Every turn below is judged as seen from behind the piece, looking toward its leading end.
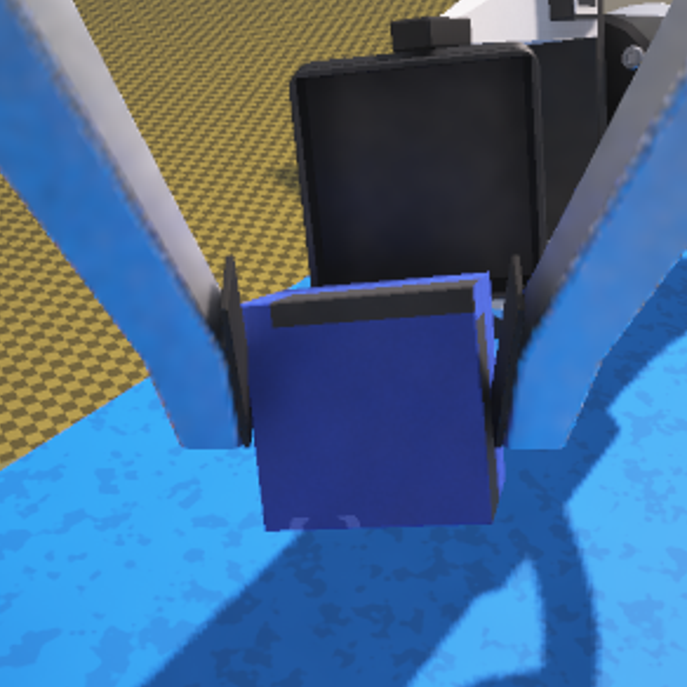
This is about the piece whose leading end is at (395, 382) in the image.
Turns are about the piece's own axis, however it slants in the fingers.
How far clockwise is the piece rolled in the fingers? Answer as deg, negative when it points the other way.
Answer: -6

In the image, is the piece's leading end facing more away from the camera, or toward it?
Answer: Away

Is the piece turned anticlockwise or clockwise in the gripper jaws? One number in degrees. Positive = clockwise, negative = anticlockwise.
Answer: -6
